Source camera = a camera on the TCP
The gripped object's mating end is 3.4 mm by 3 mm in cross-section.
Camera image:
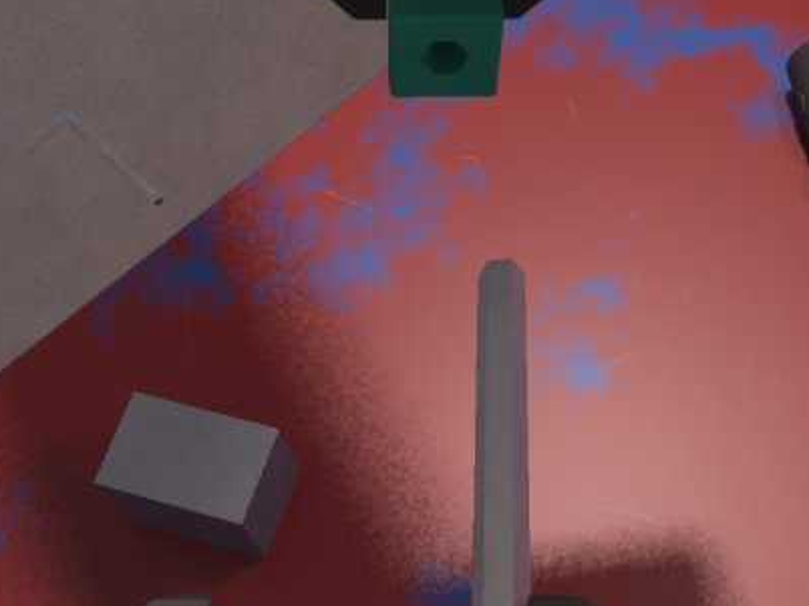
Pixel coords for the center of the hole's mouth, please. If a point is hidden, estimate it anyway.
[445, 60]
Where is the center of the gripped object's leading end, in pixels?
[501, 273]
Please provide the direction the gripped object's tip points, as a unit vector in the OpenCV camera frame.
[0.07, -0.73, 0.68]
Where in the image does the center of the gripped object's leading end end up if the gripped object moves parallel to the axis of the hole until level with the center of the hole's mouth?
[485, 53]
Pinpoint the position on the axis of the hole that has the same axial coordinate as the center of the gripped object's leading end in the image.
[455, 280]
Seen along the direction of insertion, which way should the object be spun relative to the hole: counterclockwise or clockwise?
It should be spun clockwise.
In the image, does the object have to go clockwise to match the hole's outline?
Yes.
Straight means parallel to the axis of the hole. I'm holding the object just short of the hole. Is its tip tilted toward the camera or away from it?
Away from the camera.
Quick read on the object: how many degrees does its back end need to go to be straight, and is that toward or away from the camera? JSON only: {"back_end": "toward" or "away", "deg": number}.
{"back_end": "away", "deg": 9.1}
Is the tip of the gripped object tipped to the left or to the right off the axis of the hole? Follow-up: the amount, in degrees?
Right, 2.9 degrees
